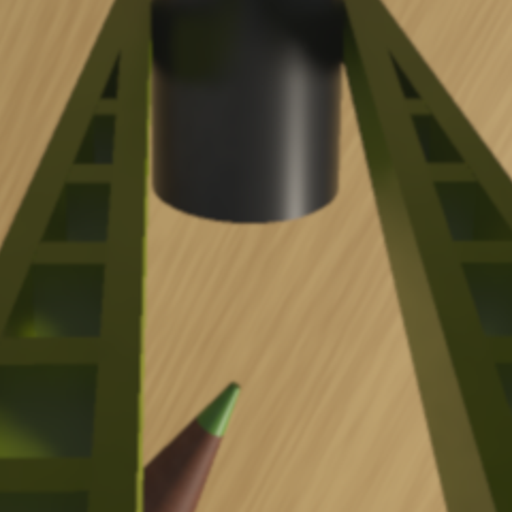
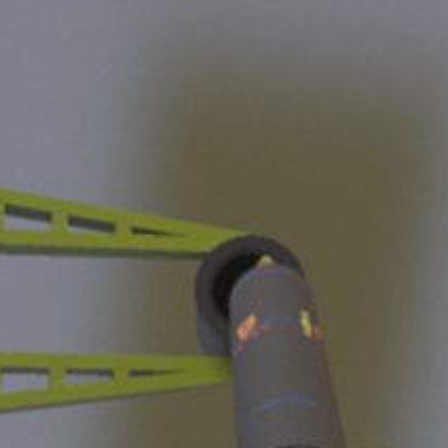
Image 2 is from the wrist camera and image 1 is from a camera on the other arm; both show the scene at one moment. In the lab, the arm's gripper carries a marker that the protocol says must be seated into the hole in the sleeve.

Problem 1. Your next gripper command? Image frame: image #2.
Swing the marker's back end 29° up in the image, pivoting on its leading end. Shift the marker 1.9 mm left and 0.7 mm up in the image. Then guide it straight in.
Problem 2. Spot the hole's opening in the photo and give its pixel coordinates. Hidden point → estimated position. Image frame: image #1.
(245, 182)
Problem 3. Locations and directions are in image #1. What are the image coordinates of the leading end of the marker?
(235, 385)
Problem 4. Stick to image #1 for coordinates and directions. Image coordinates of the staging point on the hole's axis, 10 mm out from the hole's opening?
(244, 261)
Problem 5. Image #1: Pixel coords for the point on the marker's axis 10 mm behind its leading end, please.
(195, 447)
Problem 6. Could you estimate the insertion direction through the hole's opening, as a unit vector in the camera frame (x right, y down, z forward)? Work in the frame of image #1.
[0.00, -0.97, -0.25]
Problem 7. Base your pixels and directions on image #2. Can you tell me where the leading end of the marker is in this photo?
(266, 260)
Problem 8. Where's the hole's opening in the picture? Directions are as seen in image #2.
(250, 289)
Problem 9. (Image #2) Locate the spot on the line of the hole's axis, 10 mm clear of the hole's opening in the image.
(252, 278)
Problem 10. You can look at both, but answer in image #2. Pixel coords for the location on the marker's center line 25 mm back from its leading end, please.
(271, 305)
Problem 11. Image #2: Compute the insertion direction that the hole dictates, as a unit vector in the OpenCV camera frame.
[-0.01, 0.14, 0.99]
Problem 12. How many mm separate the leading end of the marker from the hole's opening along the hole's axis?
27.6 mm
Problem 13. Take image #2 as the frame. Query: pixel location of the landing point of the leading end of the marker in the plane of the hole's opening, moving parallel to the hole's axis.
(260, 293)
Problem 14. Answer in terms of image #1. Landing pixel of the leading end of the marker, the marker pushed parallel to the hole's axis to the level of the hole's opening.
(238, 176)
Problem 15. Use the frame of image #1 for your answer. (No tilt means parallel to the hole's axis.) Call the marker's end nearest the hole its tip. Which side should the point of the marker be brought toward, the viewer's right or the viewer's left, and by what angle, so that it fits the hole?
The viewer's left, 29°
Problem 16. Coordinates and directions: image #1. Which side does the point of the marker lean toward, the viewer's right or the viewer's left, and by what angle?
The viewer's right, 29°
